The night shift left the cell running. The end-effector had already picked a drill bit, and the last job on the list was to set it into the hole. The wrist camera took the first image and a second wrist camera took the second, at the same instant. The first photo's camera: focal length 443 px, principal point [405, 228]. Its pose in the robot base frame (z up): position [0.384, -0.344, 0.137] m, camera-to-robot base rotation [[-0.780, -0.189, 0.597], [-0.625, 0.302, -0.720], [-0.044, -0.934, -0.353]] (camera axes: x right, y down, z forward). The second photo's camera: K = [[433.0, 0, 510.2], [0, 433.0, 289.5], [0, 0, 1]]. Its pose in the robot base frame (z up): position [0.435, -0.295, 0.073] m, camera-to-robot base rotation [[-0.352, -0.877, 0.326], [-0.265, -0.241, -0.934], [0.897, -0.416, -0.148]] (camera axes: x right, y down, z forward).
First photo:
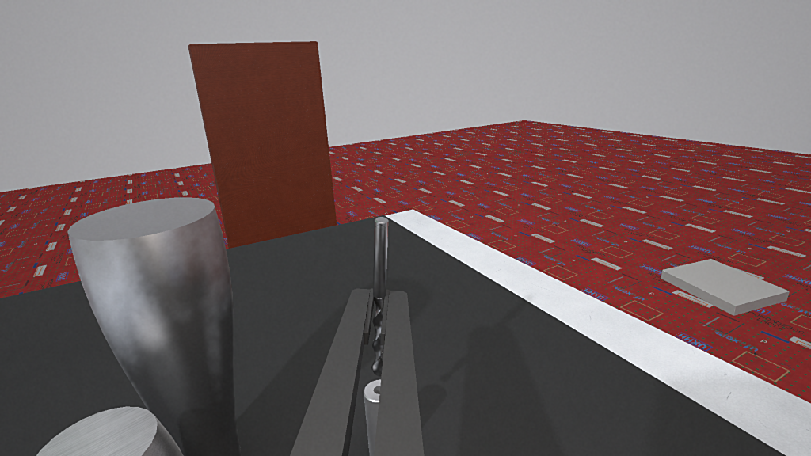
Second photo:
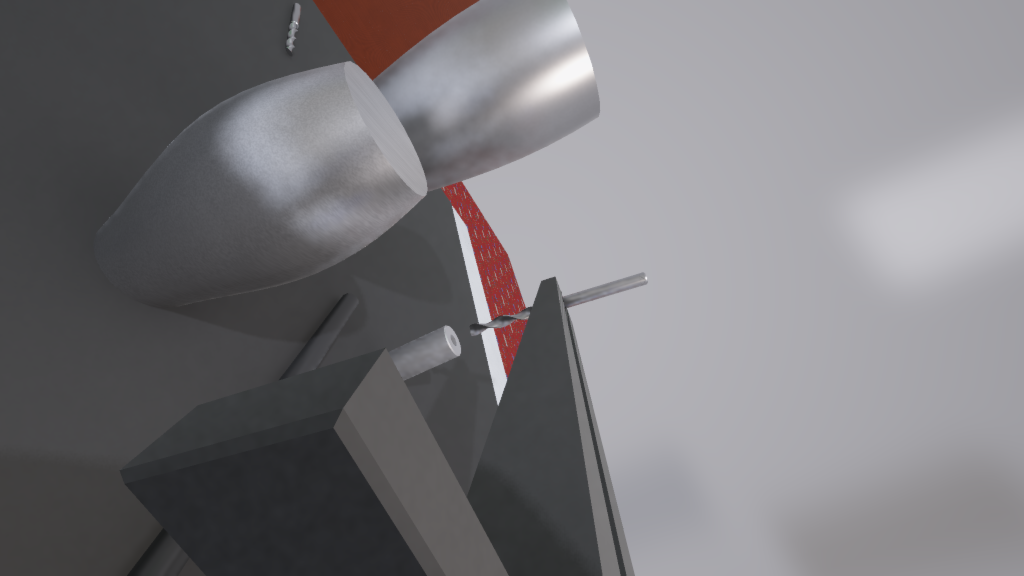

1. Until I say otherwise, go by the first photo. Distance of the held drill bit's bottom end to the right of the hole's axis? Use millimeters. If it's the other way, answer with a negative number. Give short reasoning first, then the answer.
Leading end at [377, 373], hole at [379, 389]
Gap along the axis ≈ 7.2 mm
Pushed straight in, it lands at [378, 389]
Its miss has a component of 1.0 px to the left
Scale that way ≈ 2.75 px/mm
Offset = 1.0 / 2.75 = 0.4 mm
So: -0.4
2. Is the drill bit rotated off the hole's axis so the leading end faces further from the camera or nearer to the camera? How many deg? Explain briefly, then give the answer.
If it were straight, the drill bit would be seen about 51° from end-on
It's seen about 45° from end-on
Its back end leans 51 - 45 = 6° nearer to the camera, so its leading end points further from the camera
So: 6° further
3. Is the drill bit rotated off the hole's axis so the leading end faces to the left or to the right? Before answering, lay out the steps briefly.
Leading end at [377, 373]
50 mm back along its center line: [380, 253]
If it were straight, that would be at [366, 245]
The difference has a component of 12.9 px to the right
At about 3.18 px/mm, that's 12.9 / 3.18 = 4.1 mm
Its back end leans asin(4.1 / 50) = 5° that way, so its leading end points to the left
So: left
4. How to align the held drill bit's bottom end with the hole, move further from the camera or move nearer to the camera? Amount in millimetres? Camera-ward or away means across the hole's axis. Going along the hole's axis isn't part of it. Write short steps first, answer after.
The first photo: leading end at [377, 373], hole at [379, 389]
The second photo: leading end at [471, 330], hole at [453, 340]
Let g be the gap along the axis, d the offset away from the first photo's camera, and s the offset to the right in the first photo
s ≈ -0.4 mm
In the first photo it looks 5.7 mm out along the axis: 0.76 g + 0.65 d = 5.7
In the second photo it looks 6.9 mm out along the axis: 0.95 g + 0.27 d + 0.15 s = 6.9
Solving: g = 7.2 mm, d = 0.3 mm
So: 0.3 mm nearer
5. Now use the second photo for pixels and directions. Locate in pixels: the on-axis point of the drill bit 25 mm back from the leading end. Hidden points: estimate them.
[538, 310]
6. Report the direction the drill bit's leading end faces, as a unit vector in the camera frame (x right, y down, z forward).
[-0.93, 0.29, 0.22]
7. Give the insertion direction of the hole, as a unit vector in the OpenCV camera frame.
[-0.90, 0.42, 0.15]
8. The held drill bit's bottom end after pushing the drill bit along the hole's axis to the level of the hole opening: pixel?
[453, 338]
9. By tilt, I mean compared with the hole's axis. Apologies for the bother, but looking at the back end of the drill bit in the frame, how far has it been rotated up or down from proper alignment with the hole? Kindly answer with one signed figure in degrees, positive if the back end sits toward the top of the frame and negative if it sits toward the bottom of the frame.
-7°
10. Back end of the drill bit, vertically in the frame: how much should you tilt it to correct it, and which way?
7°, up
